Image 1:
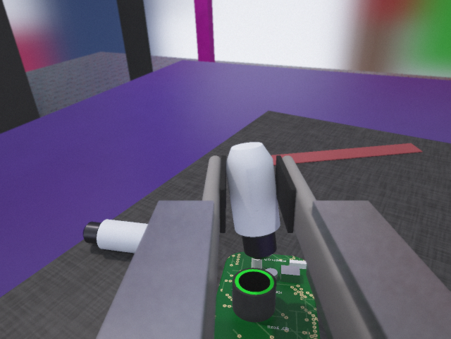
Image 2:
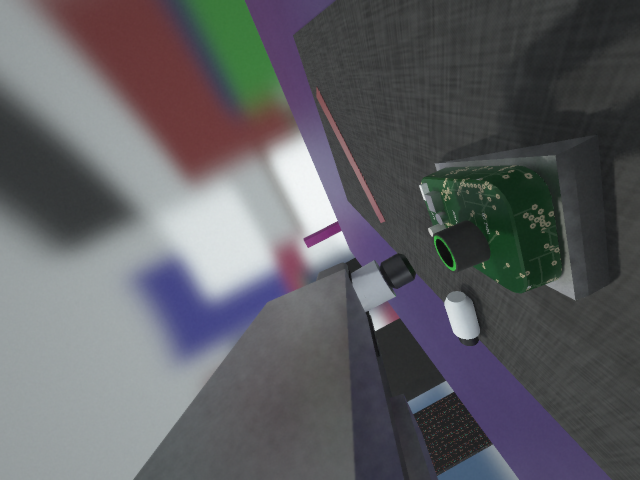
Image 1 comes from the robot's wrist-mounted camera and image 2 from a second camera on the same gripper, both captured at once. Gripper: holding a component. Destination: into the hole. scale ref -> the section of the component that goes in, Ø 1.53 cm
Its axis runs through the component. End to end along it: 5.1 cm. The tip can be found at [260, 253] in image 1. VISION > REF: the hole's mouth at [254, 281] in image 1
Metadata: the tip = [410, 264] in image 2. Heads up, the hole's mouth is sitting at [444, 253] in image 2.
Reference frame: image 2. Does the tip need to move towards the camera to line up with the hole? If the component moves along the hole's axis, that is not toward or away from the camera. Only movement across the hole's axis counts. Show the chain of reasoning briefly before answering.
Image 2: tip at [410, 264], hole at [444, 253]
Image 1: tip at [260, 253], hole at [254, 281]
Let g be the gap along the axis, d the offset away from image 2's camera, and s the offset downward in image 2
s ≈ -1.4 mm
In image 2 it looks 15.9 mm out along the axis: 0.96 g + 0.29 d = 15.9
In image 1 it looks 2.7 mm across the axis (right is positive): -0.44 d - 0.9 s = 2.7
Solving: g = 17.6 mm, d = -3.3 mm
Final answer: no

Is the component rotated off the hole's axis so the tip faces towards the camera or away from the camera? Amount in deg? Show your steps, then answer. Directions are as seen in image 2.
If it were straight, the component would be seen about 81° from end-on
It's seen about 88° from end-on
Its tail end leans 88 - 81 = 7° away from the camera, so its tip points towards the camera
Final answer: towards, 7°
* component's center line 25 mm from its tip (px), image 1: [254, 203]
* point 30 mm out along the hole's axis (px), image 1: [256, 227]
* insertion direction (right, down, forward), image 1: [0.00, 0.94, 0.34]
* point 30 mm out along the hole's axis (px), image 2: [387, 276]
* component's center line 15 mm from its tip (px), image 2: [383, 278]
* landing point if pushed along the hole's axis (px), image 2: [444, 249]
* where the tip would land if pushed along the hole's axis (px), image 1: [259, 284]
